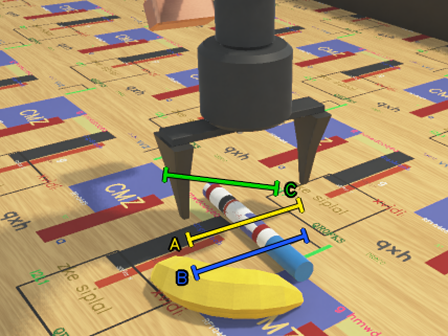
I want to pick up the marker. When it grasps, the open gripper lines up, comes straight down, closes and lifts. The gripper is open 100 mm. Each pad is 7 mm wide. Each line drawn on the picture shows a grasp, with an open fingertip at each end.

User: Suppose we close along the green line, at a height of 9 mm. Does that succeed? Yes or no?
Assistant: No
